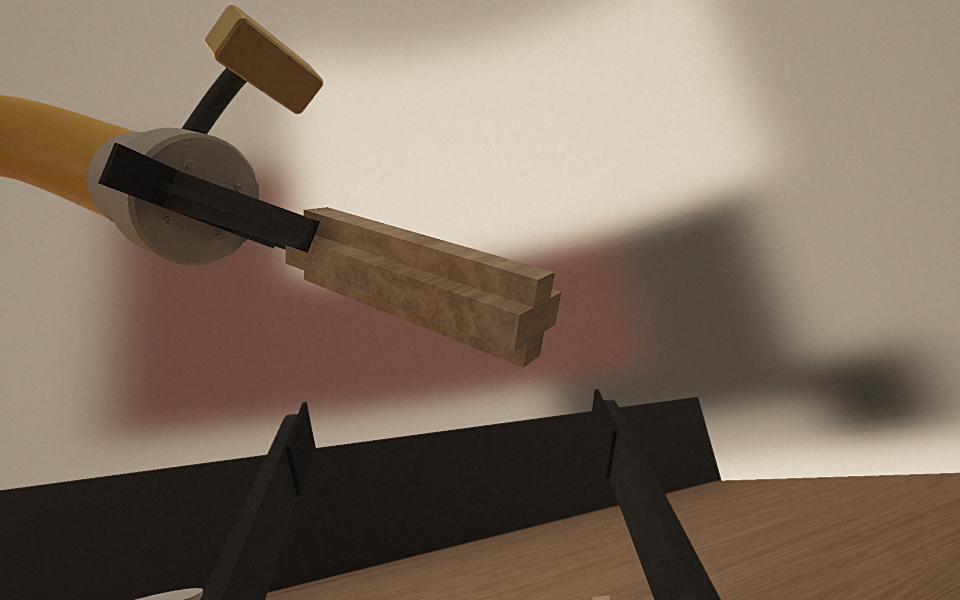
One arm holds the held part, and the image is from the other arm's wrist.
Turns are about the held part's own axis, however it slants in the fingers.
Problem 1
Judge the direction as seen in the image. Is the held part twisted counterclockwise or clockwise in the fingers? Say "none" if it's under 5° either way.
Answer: Counterclockwise
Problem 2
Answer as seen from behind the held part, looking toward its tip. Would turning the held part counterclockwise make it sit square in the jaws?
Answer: Yes
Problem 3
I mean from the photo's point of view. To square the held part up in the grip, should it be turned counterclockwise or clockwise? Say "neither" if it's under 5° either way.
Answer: Clockwise
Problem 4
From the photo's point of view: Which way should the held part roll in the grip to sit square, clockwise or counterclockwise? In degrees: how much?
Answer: 27° clockwise
